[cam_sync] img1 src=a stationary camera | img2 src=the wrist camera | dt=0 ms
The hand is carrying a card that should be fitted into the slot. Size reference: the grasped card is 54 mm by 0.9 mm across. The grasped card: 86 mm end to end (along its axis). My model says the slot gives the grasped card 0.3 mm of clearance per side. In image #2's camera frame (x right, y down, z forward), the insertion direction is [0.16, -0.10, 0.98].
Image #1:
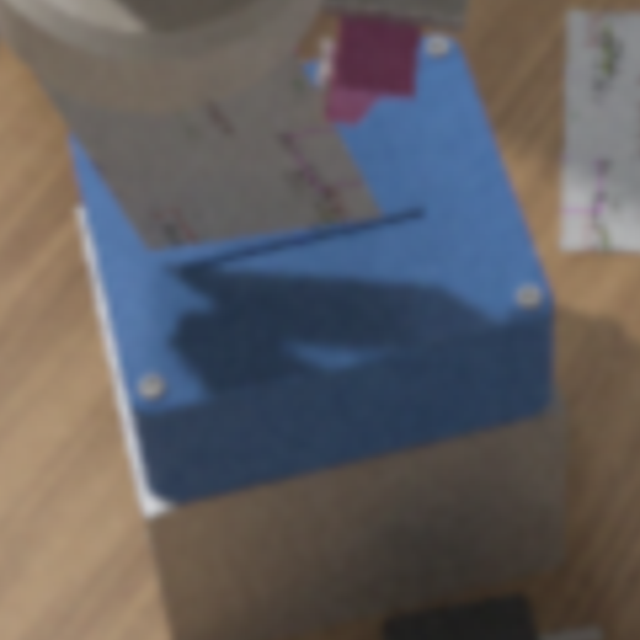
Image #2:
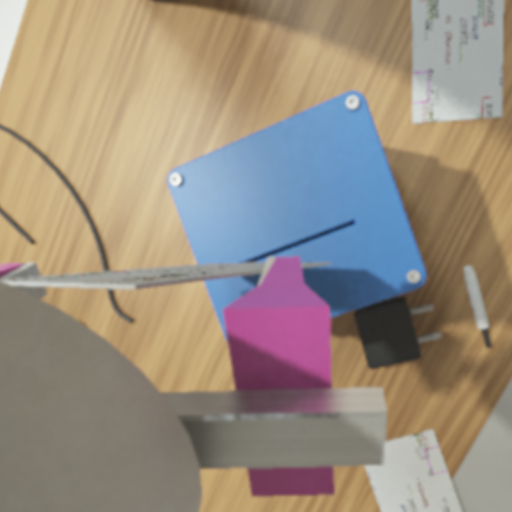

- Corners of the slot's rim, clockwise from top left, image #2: (239, 263), (351, 221), (353, 224), (240, 266)
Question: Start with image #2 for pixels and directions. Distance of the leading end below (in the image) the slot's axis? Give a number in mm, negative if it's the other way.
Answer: 7.7
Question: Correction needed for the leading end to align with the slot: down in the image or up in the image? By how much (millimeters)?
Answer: 7.7 mm up
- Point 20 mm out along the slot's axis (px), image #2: (282, 244)
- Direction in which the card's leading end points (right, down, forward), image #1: [0.32, 0.67, 0.67]
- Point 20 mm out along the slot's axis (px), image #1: (299, 182)
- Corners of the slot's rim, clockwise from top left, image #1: (187, 263), (419, 209), (421, 214), (188, 268)
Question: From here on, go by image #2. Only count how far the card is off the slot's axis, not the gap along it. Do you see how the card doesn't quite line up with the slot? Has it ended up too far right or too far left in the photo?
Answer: It's ended up too far left.
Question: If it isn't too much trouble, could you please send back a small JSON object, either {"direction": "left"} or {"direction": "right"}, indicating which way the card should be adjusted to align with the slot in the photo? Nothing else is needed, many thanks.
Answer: {"direction": "right"}
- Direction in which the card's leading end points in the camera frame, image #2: [0.42, -0.10, 0.90]
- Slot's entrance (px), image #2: (294, 244)
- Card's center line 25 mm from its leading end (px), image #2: (231, 267)
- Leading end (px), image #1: (264, 233)
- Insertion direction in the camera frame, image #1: [0.04, 0.69, 0.72]
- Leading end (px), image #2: (270, 263)
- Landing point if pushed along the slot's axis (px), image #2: (278, 262)
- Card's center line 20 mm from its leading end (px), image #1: (230, 177)
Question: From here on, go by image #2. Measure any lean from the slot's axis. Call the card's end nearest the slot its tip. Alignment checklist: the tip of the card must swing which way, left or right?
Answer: left
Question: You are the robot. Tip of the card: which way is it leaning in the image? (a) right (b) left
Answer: a
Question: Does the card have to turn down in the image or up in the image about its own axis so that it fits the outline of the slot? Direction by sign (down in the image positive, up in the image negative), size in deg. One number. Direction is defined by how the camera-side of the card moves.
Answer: -19
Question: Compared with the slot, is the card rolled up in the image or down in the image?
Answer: Down
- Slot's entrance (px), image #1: (305, 238)
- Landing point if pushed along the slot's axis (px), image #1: (267, 265)
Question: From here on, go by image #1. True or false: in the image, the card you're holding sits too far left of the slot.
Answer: True
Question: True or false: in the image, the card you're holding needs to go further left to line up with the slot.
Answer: False
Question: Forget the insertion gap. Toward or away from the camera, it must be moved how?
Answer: Away from the camera
